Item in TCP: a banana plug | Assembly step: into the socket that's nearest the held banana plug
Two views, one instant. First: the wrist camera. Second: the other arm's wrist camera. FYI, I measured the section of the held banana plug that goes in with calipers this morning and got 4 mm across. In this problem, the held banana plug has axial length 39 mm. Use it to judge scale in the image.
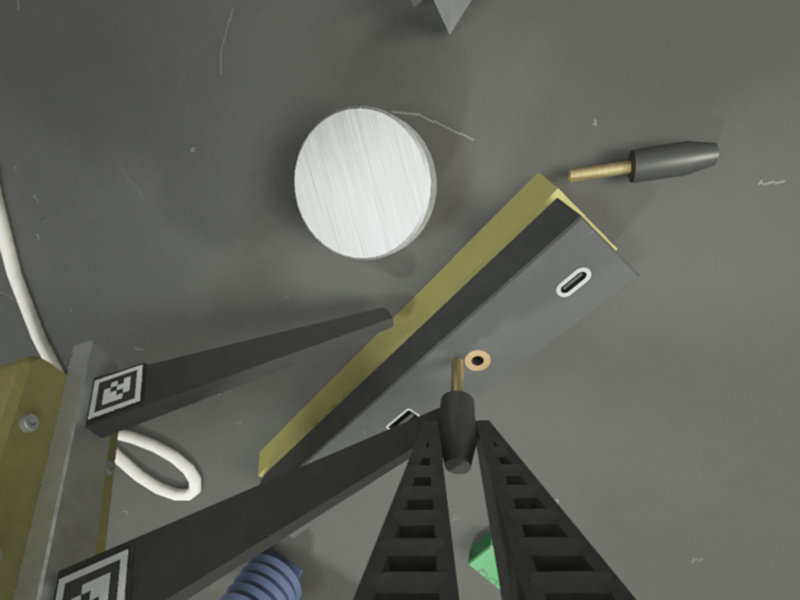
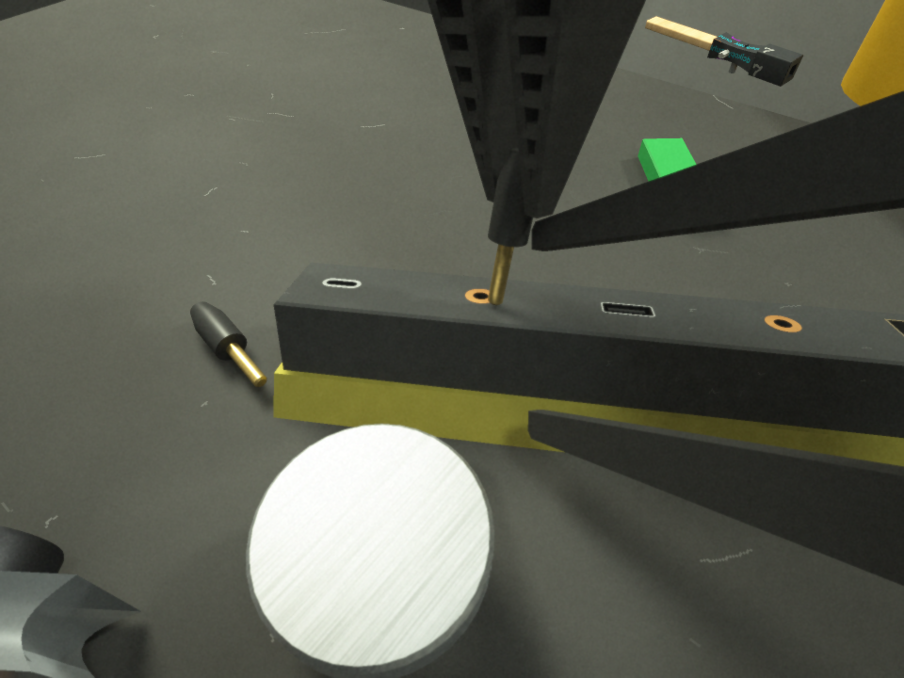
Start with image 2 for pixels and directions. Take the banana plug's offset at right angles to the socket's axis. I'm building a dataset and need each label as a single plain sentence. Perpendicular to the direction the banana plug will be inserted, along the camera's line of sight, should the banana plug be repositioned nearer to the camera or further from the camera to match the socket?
It should be repositioned further from the camera.
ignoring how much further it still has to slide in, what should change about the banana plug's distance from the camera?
make it farther
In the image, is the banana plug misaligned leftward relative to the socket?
No
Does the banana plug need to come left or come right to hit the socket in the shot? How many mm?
Left, 3.9 mm
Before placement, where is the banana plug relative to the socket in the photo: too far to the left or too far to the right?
It's too far to the right.
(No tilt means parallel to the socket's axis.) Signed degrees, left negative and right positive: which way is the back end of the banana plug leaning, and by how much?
+6°
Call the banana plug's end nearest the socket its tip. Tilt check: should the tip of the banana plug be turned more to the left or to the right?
right
